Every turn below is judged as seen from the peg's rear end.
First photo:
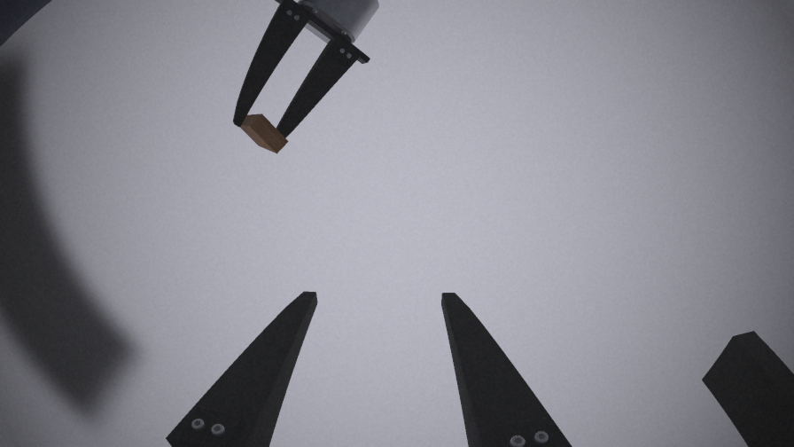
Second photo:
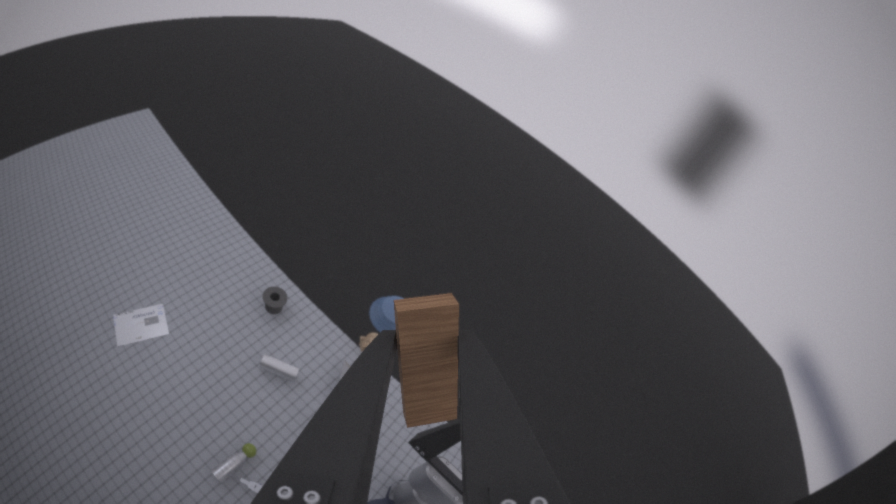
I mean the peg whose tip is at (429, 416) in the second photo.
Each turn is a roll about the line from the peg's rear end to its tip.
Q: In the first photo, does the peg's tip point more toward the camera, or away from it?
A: Toward
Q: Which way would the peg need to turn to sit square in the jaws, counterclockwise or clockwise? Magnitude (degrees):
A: 16° clockwise
